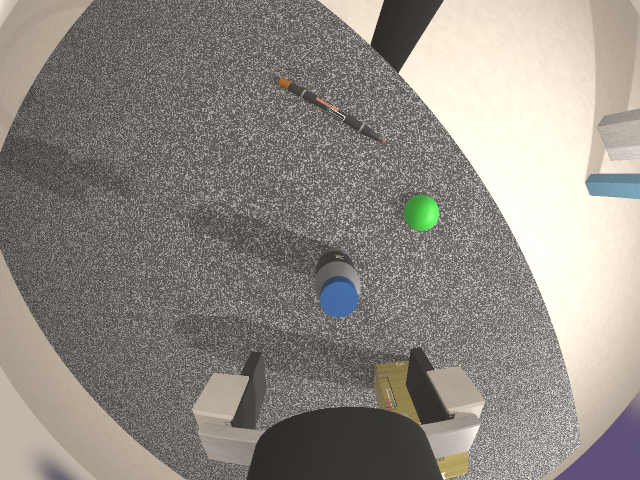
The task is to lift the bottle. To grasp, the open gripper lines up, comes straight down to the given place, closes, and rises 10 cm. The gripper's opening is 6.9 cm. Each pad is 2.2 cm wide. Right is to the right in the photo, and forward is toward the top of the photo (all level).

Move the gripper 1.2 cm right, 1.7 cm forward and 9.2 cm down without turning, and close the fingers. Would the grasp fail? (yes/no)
no

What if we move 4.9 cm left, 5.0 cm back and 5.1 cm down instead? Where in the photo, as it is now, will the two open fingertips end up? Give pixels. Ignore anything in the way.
(220, 378) and (312, 383)

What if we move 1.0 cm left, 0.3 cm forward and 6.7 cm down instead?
(270, 309) and (369, 308)

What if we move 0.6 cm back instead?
(265, 379) and (406, 375)

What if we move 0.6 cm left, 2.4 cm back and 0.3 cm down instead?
(258, 400) and (388, 399)
